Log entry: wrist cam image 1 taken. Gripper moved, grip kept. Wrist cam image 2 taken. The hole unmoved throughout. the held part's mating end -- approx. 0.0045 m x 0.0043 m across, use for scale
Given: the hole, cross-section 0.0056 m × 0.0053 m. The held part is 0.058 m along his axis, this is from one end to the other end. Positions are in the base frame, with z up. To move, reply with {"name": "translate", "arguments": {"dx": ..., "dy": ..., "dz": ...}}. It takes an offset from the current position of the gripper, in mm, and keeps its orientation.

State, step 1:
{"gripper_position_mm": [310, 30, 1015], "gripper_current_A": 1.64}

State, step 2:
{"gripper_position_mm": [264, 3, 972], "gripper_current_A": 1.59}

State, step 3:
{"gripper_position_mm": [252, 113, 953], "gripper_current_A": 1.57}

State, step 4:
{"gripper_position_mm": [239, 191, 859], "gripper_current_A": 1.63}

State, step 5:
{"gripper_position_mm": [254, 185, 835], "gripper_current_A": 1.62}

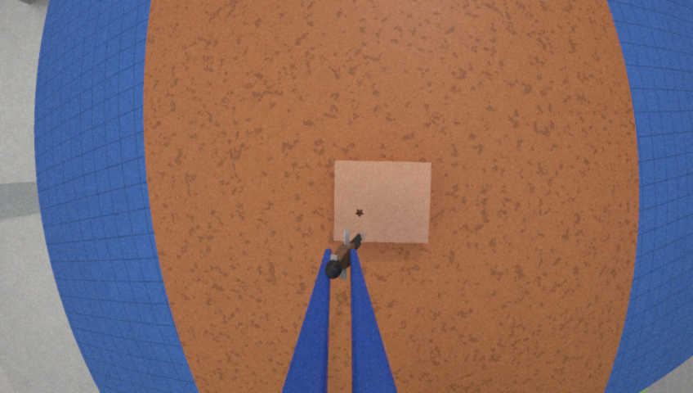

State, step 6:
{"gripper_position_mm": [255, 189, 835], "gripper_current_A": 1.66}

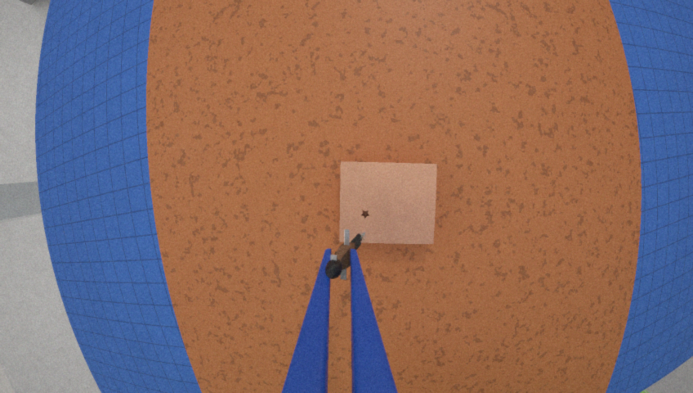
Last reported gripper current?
1.66 A
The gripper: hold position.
{"name": "translate", "arguments": {"dx": 0, "dy": 0, "dz": 0}}
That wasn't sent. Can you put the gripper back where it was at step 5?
{"name": "translate", "arguments": {"dx": -1, "dy": -4, "dz": 0}}
